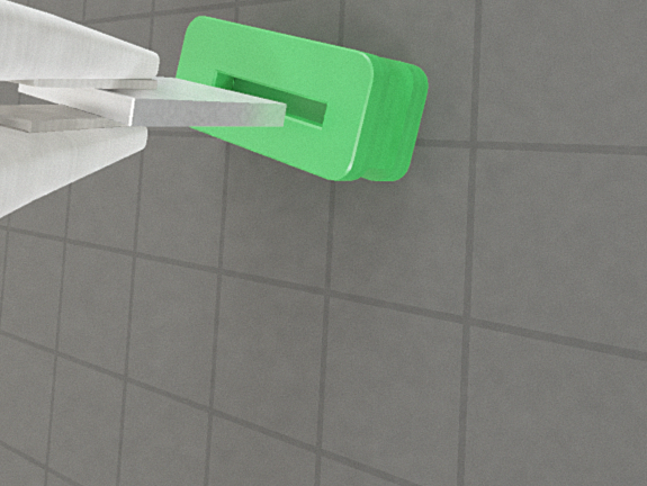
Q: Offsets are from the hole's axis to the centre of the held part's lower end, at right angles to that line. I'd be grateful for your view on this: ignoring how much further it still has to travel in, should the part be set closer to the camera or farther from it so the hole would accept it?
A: closer
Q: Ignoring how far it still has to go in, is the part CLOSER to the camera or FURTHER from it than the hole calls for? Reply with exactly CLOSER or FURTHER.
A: FURTHER
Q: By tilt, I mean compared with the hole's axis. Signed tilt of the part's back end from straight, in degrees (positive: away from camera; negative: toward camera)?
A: -2°
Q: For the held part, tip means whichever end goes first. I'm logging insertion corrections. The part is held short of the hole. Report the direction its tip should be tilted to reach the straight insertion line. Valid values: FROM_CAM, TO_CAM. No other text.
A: TO_CAM
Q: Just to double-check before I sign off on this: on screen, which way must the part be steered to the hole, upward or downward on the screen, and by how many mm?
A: Upward, 1.8 mm
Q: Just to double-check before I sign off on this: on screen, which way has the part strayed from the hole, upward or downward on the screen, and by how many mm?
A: Downward, 1.8 mm
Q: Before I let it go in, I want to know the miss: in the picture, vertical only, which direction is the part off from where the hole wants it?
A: Down
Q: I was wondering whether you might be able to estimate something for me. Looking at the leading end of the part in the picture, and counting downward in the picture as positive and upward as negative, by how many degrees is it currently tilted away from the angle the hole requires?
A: -4°
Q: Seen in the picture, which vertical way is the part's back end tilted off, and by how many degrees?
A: Down, 4°
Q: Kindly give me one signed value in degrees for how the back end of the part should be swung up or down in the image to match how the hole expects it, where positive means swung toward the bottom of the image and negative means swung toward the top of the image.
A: -4°
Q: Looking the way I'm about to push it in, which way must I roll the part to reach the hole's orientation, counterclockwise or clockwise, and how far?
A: Clockwise, 3°.
